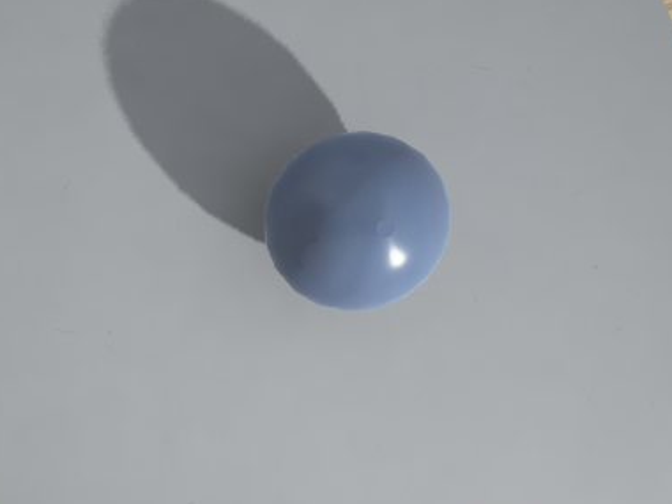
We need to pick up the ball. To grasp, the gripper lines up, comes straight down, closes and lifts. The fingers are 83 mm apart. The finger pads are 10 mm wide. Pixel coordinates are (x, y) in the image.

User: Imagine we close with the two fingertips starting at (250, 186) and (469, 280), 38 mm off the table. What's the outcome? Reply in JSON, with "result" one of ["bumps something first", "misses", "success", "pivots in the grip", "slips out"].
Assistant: {"result": "success"}
